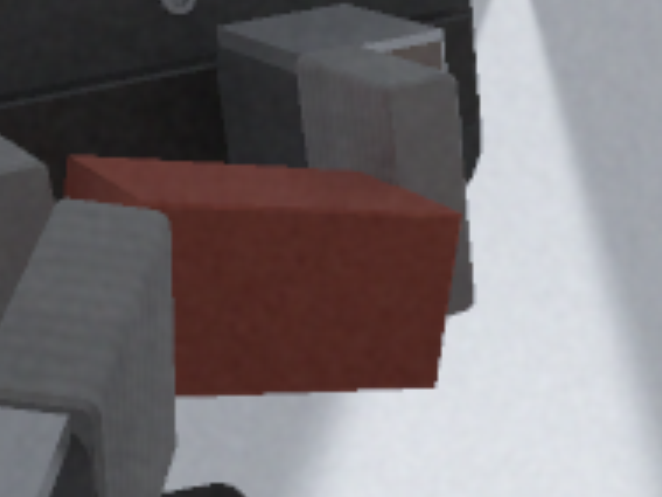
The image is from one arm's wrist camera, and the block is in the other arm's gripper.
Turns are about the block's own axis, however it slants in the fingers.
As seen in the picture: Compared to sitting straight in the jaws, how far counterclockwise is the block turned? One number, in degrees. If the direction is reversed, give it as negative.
-15
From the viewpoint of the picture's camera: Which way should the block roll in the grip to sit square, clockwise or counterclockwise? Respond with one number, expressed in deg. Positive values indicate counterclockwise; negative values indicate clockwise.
15
